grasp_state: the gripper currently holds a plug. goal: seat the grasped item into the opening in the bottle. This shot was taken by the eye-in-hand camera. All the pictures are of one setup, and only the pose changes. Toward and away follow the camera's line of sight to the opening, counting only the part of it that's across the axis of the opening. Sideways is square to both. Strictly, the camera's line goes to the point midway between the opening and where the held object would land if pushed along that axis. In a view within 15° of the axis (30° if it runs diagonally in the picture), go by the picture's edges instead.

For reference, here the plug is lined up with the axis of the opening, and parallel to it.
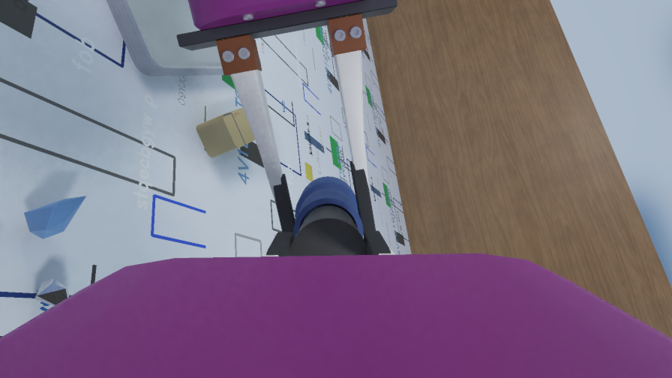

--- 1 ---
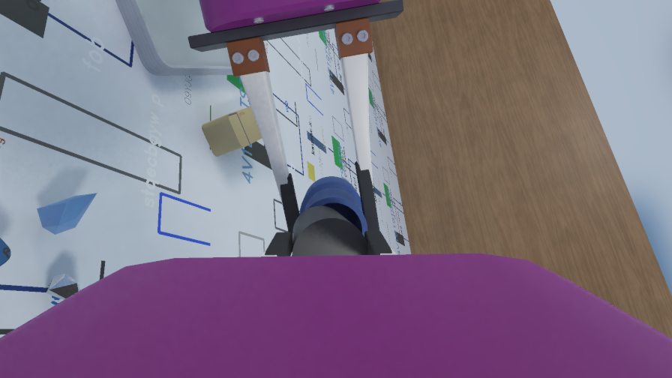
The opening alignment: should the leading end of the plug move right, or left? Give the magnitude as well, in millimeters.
Right, 7 mm

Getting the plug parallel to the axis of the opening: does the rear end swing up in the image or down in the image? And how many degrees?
Down, 0.1°
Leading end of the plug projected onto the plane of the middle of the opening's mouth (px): x=320, y=230

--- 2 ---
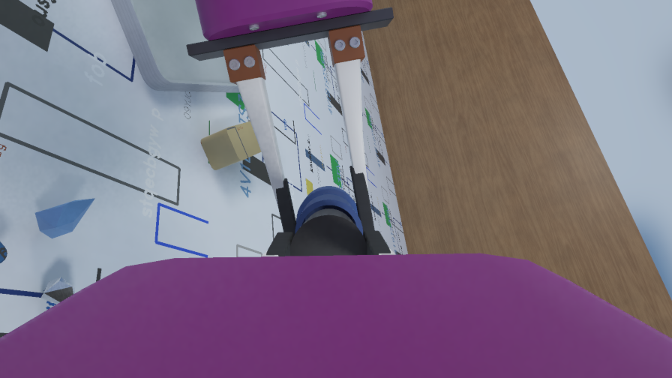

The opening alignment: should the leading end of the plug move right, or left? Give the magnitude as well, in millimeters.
0 mm

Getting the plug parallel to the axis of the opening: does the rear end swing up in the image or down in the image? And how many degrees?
0.0°
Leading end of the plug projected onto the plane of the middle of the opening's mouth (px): x=329, y=233

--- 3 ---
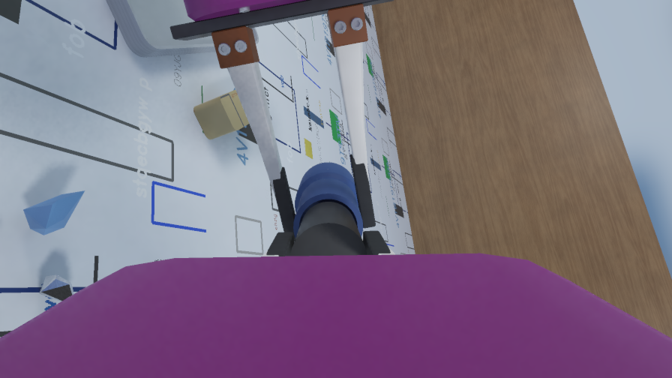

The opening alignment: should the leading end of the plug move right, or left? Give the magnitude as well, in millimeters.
0 mm

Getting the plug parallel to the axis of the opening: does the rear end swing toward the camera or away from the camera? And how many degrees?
Toward, 0.2°
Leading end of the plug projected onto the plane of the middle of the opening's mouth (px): x=328, y=227

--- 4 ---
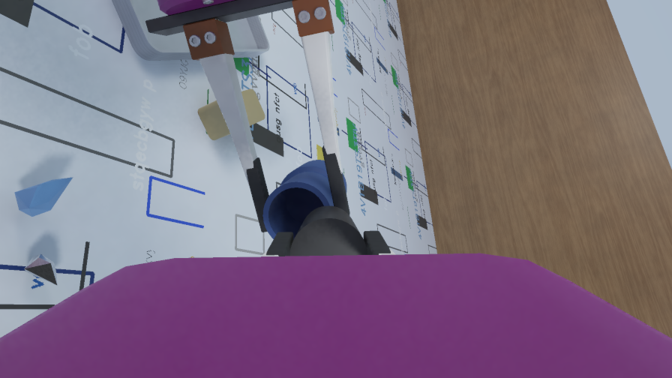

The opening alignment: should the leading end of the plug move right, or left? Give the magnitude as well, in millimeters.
Left, 19 mm

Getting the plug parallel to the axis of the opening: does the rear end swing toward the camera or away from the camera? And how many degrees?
Away, 5.0°
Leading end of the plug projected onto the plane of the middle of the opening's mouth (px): x=328, y=231

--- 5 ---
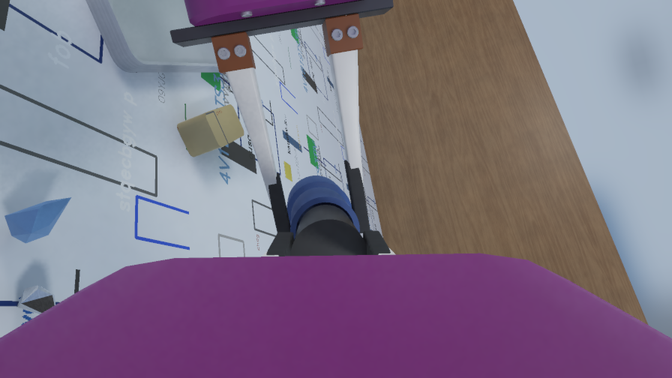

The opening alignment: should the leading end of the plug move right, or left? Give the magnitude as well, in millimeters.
0 mm

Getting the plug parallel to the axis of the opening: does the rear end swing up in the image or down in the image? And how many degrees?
Up, 1.1°
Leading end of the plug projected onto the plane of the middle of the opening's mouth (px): x=325, y=231
